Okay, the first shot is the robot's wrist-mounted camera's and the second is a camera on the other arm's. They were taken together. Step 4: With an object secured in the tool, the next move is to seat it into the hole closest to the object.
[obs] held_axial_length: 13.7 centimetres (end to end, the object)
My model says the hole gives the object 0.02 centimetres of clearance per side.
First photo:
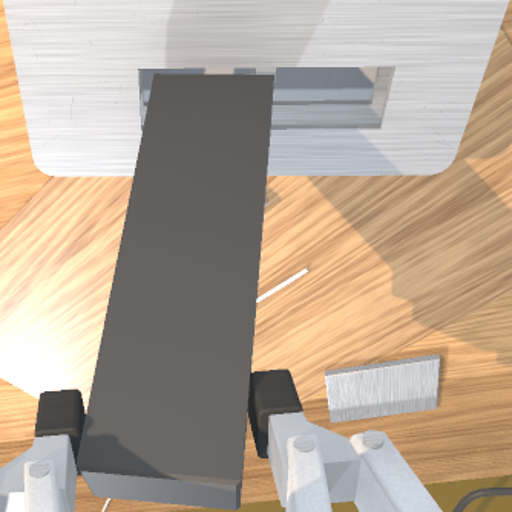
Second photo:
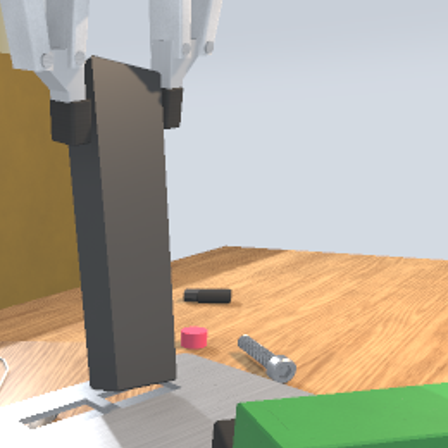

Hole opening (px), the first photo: (196, 100)
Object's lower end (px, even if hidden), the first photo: (214, 99)
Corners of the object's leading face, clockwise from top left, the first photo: (157, 74), (271, 75), (268, 124), (163, 122)
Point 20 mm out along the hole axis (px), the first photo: (196, 130)
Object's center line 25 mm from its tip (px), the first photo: (207, 154)
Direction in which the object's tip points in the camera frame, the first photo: [0.13, -0.89, 0.44]
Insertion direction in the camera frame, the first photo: [0.03, -0.77, 0.64]
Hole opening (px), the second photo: (139, 391)
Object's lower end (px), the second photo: (134, 385)
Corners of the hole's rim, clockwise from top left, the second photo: (96, 394), (154, 376), (182, 387), (122, 408)
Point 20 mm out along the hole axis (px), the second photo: (139, 353)
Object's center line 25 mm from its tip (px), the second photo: (130, 333)
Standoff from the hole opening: 5.7 mm
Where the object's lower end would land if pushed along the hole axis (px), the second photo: (134, 395)
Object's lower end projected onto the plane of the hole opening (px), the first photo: (214, 91)

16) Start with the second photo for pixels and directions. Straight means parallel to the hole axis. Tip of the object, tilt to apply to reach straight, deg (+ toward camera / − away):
-14.3°

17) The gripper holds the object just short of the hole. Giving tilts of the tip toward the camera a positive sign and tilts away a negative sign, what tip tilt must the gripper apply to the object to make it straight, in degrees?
-14.3°

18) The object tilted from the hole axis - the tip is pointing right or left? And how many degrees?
3.6° right

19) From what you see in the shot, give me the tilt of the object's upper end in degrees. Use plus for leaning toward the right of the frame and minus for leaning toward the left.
-3.6°

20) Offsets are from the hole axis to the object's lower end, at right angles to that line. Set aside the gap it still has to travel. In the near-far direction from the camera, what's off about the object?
It's too near the camera.

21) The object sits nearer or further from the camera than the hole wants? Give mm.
Nearer, 6.0 mm.

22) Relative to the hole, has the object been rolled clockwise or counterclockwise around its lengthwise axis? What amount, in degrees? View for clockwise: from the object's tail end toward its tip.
2.9° counterclockwise
